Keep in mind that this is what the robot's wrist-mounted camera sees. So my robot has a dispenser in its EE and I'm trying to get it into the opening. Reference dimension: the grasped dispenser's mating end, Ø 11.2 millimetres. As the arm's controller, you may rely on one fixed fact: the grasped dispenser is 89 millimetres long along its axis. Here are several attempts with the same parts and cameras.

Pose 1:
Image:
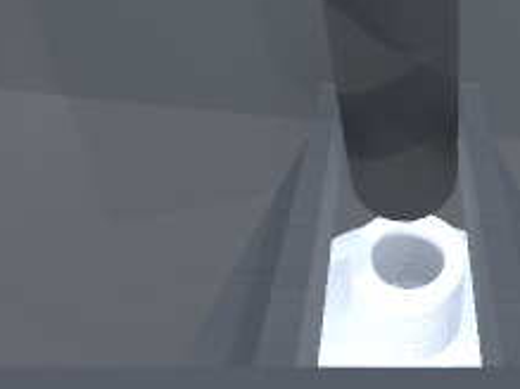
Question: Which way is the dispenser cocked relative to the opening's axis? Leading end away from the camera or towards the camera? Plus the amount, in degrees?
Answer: 13° away
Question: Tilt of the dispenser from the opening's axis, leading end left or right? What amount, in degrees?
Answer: 2° right
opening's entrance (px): x=408, y=257
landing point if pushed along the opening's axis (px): x=407, y=258
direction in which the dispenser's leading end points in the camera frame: [0.04, 0.51, 0.86]
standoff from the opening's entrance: 10.8 mm

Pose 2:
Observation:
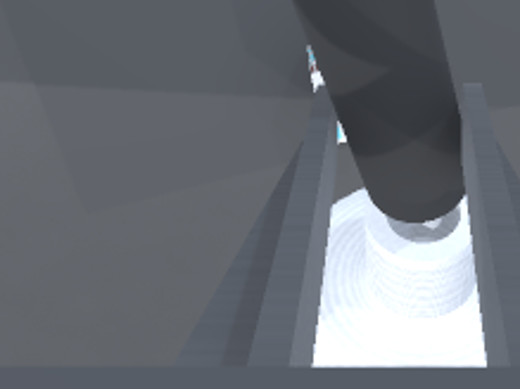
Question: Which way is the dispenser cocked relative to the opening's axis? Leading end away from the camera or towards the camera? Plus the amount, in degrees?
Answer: 11° away
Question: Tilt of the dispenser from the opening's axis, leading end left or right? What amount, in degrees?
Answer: 8° right
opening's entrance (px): x=423, y=211
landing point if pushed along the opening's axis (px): x=432, y=233
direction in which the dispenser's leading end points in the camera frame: [0.15, 0.53, 0.84]
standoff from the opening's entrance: 3.0 mm

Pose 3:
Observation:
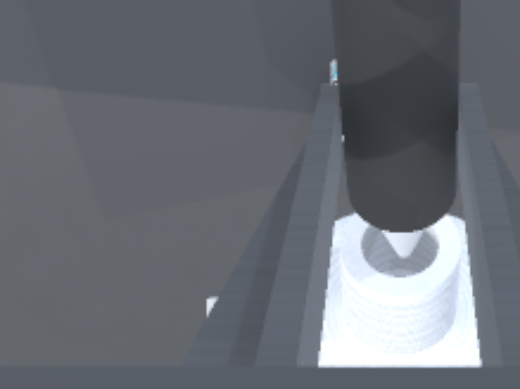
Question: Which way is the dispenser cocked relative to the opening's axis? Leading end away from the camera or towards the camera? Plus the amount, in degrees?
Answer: 2° away
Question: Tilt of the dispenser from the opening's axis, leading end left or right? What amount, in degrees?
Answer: 1° right
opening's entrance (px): x=400, y=244
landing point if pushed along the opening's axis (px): x=404, y=254
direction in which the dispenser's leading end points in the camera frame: [0.02, 0.66, 0.75]
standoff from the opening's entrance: 1.0 mm

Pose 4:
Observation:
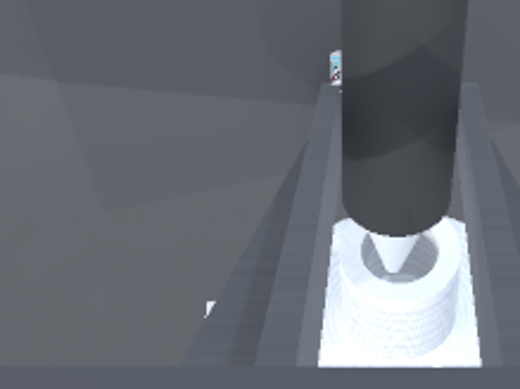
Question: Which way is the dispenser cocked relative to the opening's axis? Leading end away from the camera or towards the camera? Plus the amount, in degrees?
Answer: 4° towards
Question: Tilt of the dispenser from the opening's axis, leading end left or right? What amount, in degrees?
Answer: 2° left
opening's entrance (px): x=399, y=250
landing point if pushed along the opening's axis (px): x=393, y=271
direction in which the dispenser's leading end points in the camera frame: [-0.03, 0.73, 0.68]
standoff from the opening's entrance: 1.3 mm

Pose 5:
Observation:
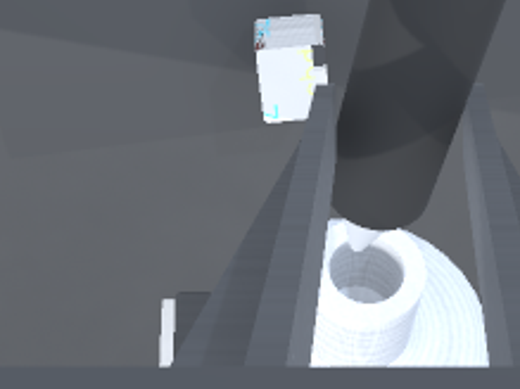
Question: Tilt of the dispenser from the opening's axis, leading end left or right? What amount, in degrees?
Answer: 4° left
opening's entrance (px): x=366, y=269
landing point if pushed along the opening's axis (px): x=352, y=270
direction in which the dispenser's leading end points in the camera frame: [-0.19, 0.63, 0.75]
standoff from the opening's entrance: 7.2 mm

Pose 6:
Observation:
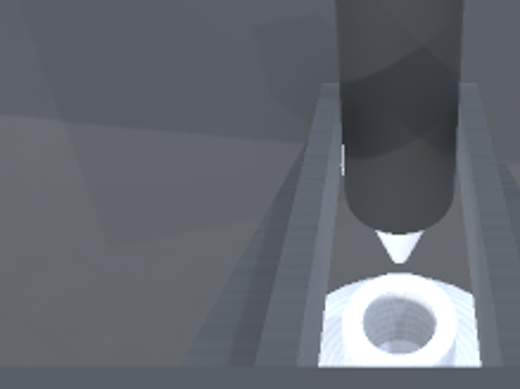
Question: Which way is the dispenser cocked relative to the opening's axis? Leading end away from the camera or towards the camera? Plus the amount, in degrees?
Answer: 0°
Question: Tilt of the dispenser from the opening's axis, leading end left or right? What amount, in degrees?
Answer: 0°
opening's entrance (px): x=399, y=321
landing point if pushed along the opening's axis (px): x=399, y=321
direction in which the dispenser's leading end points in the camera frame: [0.00, 0.69, 0.72]
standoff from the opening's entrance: 17.8 mm

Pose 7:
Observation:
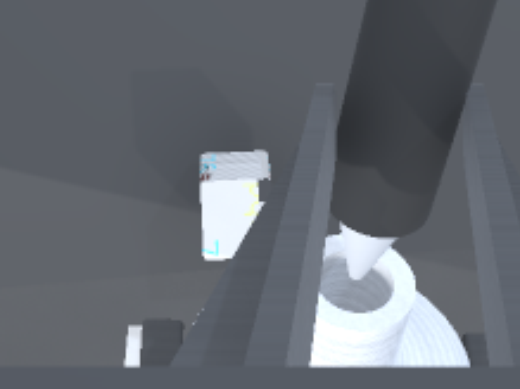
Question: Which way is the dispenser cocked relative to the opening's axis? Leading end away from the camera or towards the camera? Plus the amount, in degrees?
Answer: 0°
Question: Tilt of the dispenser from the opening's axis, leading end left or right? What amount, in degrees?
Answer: 0°
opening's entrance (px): x=355, y=281
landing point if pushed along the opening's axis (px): x=354, y=281
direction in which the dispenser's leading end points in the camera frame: [-0.20, 0.76, 0.62]
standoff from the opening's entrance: 1.6 mm

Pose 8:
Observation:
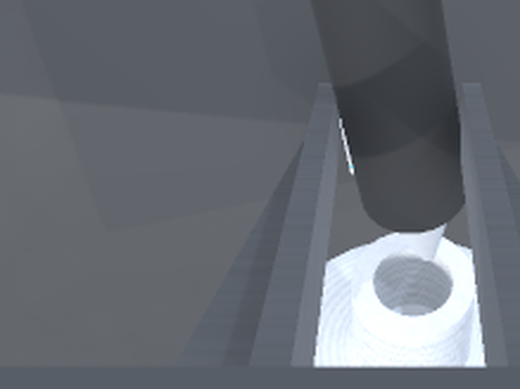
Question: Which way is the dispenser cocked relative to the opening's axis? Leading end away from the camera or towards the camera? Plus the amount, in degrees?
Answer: 1° away
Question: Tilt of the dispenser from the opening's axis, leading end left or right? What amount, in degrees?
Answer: 7° right
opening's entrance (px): x=413, y=281
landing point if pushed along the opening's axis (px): x=427, y=258
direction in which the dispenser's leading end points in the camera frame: [0.13, 0.68, 0.72]
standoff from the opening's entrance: 0.9 mm
